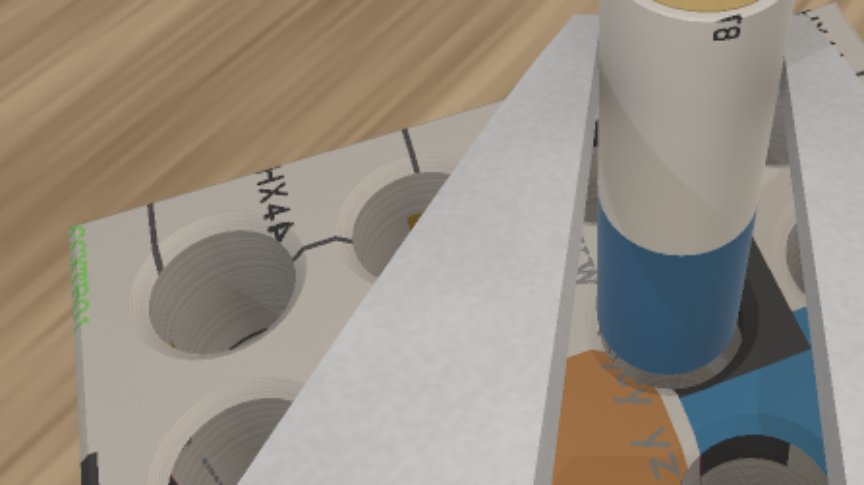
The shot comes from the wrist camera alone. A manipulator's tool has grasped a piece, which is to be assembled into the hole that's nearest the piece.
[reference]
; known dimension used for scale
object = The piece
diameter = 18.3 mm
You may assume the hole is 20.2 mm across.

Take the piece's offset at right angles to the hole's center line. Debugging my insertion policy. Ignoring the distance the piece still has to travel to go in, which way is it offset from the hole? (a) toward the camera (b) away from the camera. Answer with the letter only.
a

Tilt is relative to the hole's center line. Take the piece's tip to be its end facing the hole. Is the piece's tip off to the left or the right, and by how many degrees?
The left, 3°

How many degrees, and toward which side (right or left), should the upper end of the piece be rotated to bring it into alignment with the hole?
3° to the left
